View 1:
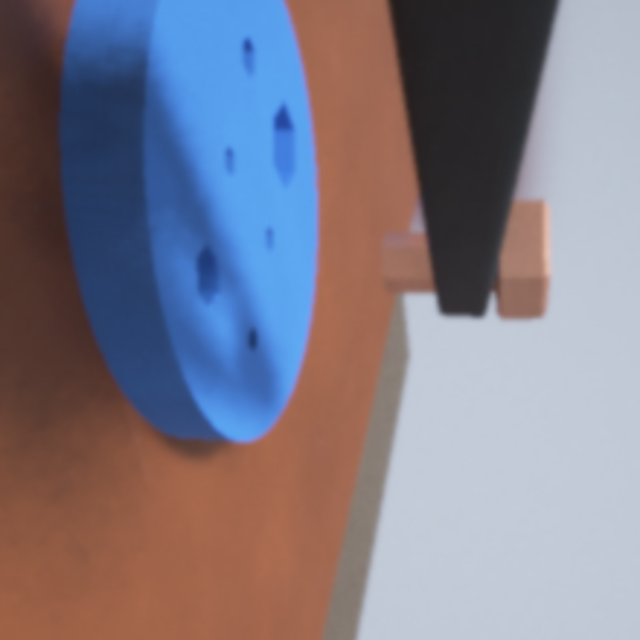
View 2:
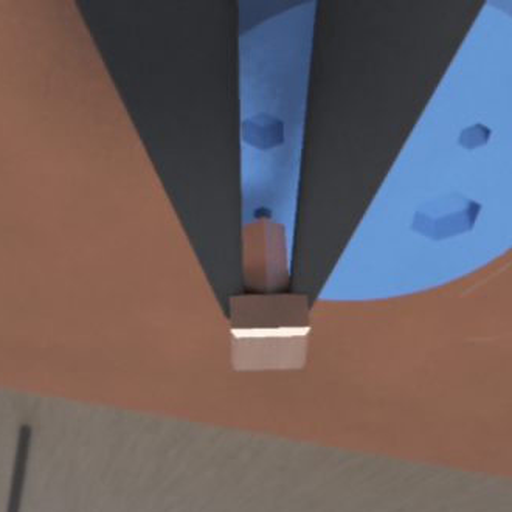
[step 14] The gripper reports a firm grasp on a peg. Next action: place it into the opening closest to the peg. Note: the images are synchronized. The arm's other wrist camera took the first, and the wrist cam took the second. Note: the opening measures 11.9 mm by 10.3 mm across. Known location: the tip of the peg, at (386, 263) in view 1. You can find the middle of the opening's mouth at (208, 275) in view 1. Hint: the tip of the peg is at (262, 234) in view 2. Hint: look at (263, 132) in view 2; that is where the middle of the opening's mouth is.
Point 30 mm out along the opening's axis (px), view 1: (363, 282)
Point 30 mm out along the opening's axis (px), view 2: (260, 234)
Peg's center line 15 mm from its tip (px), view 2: (266, 293)
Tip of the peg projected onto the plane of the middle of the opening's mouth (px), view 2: (265, 111)
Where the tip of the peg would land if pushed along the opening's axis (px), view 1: (197, 255)
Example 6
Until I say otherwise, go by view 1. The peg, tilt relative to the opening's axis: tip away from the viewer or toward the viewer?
Toward
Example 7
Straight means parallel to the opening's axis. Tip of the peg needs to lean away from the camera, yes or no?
Yes
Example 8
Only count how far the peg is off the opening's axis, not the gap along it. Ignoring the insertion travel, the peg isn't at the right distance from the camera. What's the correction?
Move it farther from the camera.
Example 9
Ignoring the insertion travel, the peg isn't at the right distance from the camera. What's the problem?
It's too close to the camera.
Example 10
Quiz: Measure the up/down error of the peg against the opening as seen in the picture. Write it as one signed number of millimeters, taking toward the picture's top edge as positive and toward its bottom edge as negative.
+3.5 mm
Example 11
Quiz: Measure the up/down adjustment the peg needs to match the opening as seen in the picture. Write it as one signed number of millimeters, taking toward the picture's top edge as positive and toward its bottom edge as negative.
-3.5 mm
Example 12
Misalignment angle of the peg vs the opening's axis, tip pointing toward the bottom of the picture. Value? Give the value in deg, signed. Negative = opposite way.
3
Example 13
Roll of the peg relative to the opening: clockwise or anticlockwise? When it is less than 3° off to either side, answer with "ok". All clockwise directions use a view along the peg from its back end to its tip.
ok
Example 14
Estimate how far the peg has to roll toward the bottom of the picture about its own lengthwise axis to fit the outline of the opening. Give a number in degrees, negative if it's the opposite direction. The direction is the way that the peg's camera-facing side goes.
1
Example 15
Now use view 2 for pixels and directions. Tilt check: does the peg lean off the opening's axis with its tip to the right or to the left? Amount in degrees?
4° left
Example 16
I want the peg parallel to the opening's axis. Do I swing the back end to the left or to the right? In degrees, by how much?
4° left
